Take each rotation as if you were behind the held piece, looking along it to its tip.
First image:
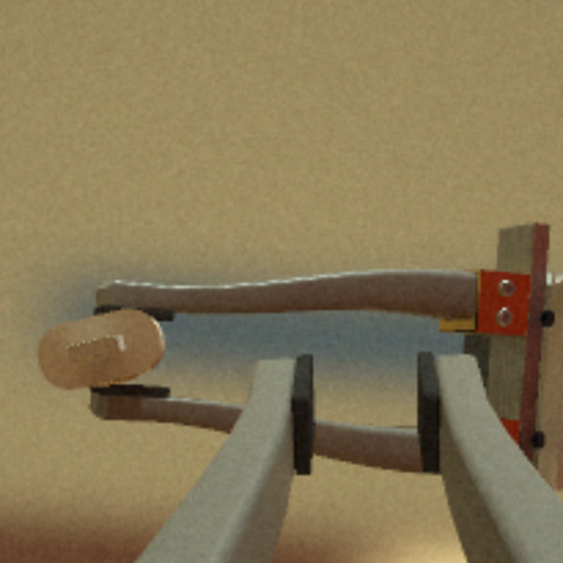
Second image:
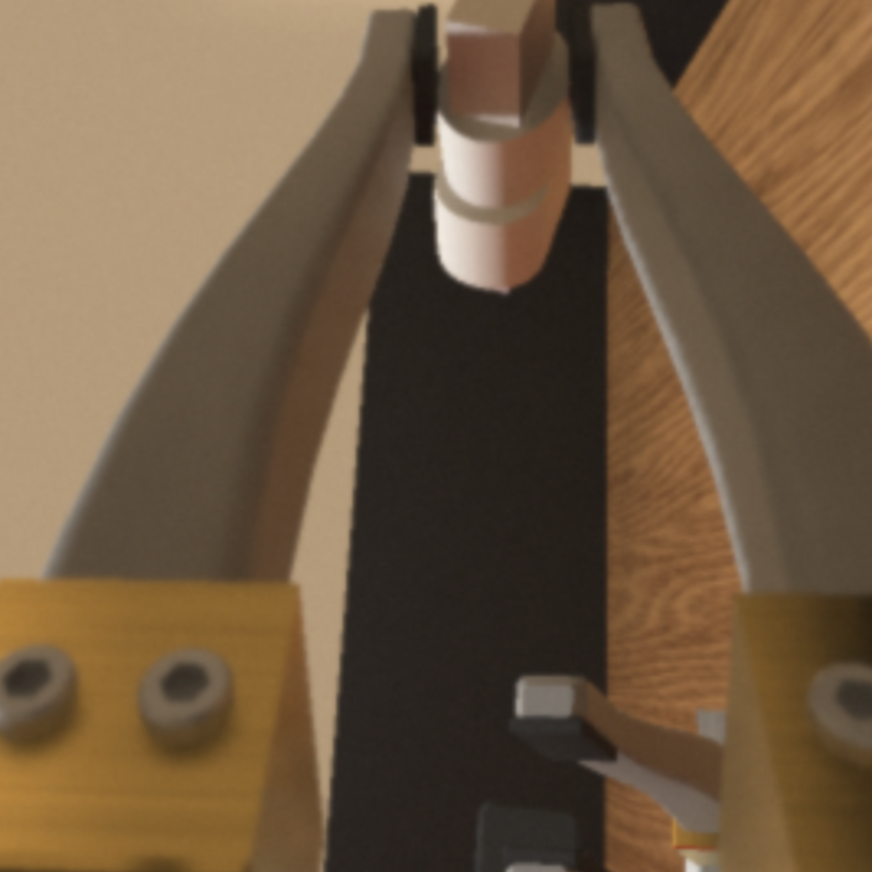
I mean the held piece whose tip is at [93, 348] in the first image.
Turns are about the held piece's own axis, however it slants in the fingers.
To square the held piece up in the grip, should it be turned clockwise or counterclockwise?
Counterclockwise
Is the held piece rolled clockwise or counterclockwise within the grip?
Clockwise
